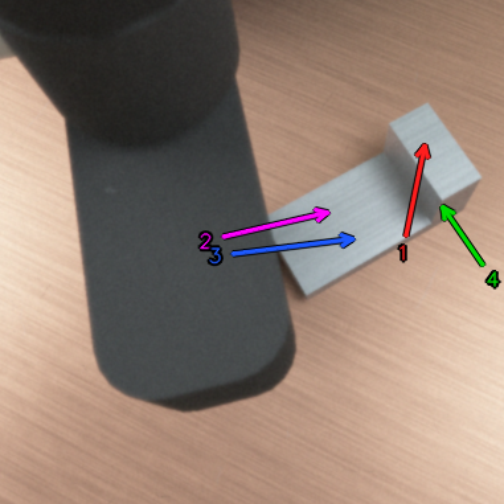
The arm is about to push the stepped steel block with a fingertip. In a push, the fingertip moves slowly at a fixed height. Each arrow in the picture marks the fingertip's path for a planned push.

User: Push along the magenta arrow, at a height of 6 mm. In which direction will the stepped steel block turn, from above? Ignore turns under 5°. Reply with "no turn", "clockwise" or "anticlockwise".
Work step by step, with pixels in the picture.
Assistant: The push goes from [223, 236] to [327, 212].
In the picture, it goes mostly right.
The center of mass is at [388, 195]. Projected to the push's height, it's at [387, 200].
The push's line passes through the center of mass.
Pushing right, through the center of mass, slides it with almost no turn.
Answer: no turn
